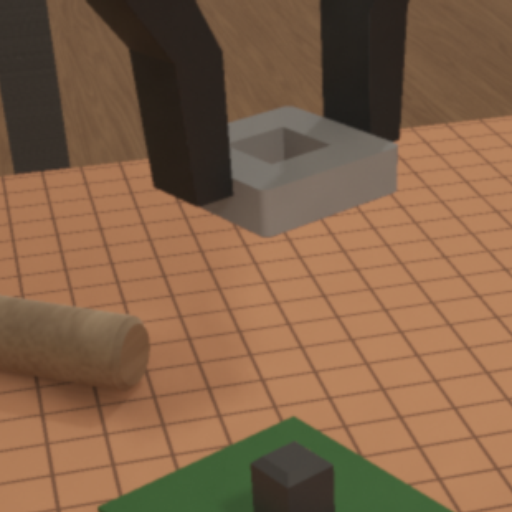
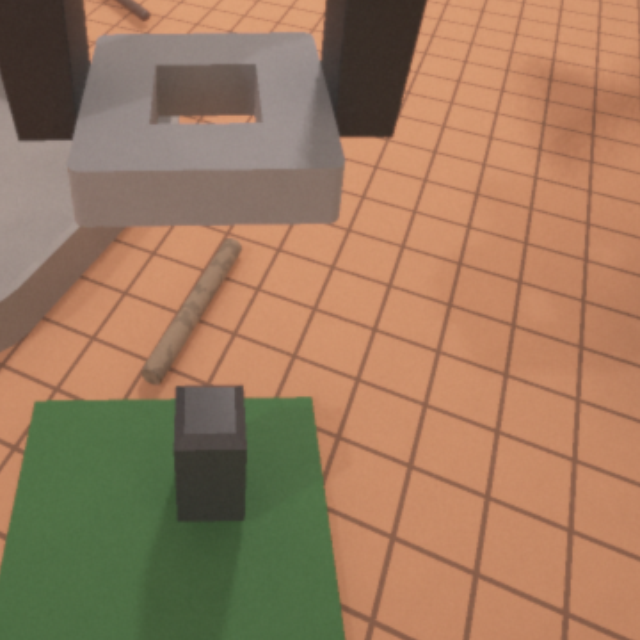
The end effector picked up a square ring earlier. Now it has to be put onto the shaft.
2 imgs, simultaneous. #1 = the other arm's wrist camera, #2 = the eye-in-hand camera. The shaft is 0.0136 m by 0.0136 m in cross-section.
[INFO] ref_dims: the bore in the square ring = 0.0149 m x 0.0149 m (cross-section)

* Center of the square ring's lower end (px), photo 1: (279, 190)
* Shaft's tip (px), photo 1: (291, 456)
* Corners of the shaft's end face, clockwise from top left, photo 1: (261, 456), (294, 440), (321, 457), (288, 473)
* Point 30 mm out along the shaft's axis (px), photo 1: (286, 339)
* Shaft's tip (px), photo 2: (209, 409)
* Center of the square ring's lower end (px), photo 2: (206, 145)
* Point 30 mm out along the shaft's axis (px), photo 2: (208, 302)
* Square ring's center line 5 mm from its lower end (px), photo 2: (206, 117)
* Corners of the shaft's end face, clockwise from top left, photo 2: (185, 387), (234, 387), (236, 433), (184, 433)
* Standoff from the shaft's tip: 63 mm
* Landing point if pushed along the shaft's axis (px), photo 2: (209, 409)
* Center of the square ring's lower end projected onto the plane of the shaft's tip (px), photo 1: (291, 456)
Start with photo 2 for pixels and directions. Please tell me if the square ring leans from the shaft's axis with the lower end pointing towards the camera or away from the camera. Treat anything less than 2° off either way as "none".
none
